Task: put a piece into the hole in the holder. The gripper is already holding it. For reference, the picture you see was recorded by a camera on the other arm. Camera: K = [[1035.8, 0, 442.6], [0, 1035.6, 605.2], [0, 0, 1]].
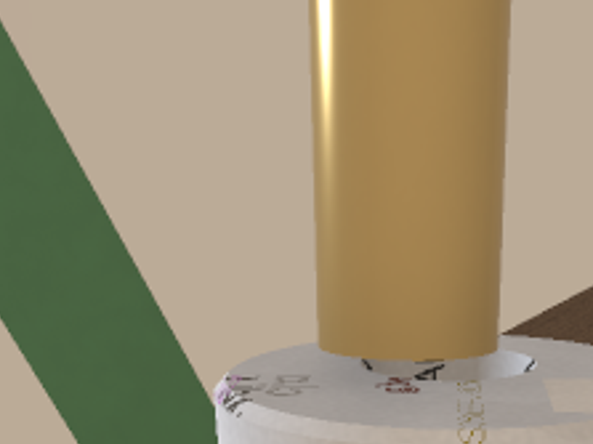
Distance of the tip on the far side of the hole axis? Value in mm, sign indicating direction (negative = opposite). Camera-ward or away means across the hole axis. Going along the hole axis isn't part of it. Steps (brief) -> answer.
Tip at x=408, y=346, hole at x=448, y=362
Gap along the axis ≈ 2.4 mm
Pushed straight in, it lands at x=408, y=372
Its miss has a component of 10.3 px nearer to the camera
Scale that way ≈ 2.16 px/mm
Offset = 10.3 / 2.16 = 4.8 mm
Answer: -4.8
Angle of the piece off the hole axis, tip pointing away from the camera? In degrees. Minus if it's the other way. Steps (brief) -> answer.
If it were straight, the piece would be seen about 80° from end-on
It's seen about 82° from end-on
Its back end leans 82 - 80 = 2° further from the camera, so its tip points nearer to the camera
Answer: -2
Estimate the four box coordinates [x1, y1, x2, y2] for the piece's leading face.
[317, 333, 497, 360]
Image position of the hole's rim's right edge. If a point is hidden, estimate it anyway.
x=535, y=362
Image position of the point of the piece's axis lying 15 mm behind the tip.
x=409, y=168
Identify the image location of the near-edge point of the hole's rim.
x=449, y=381
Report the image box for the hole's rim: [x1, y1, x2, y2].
[360, 345, 536, 380]
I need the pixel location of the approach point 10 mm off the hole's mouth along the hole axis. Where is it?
x=449, y=253
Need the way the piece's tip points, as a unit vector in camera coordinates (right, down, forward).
[-0.02, 0.92, 0.38]
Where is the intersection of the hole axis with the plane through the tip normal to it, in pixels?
x=448, y=337
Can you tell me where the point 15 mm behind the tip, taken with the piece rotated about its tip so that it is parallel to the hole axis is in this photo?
x=406, y=168
